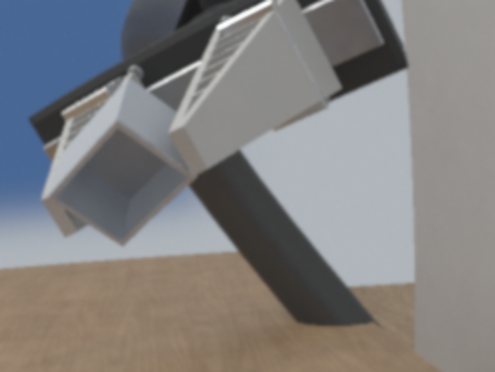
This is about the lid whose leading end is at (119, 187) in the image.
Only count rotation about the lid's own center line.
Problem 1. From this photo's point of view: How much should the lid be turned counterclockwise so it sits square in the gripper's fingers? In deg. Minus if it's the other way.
-18

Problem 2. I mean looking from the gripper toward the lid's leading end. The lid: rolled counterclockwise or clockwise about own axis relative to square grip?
clockwise

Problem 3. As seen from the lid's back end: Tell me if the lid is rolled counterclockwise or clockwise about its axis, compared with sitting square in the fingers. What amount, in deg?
18° clockwise

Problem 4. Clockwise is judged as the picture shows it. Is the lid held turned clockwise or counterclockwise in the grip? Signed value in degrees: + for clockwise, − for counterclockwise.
-18
